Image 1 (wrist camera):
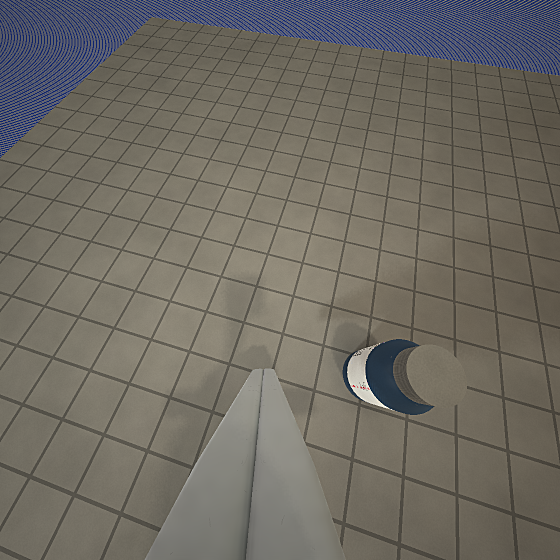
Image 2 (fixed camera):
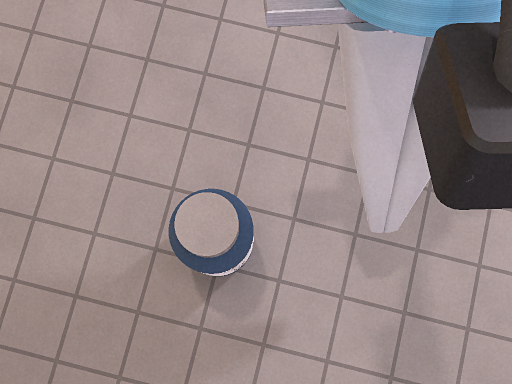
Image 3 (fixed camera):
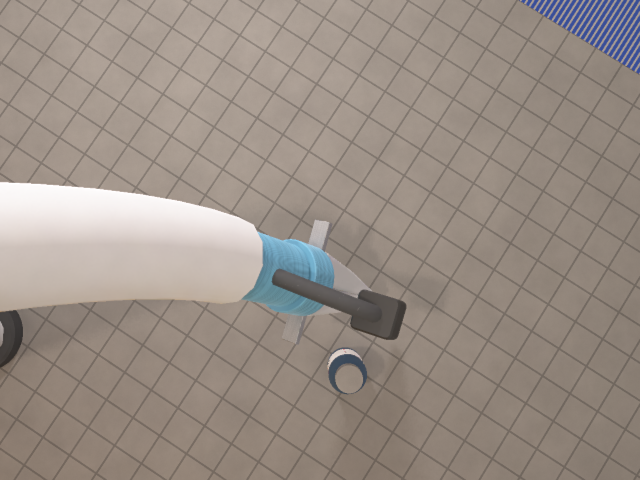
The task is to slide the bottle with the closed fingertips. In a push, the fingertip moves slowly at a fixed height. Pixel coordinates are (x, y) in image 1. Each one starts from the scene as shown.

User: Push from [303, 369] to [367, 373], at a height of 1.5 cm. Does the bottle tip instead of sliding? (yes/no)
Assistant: no

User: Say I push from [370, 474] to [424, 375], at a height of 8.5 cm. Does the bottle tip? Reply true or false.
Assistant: true

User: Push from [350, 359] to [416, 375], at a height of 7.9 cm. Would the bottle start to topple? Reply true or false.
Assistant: true
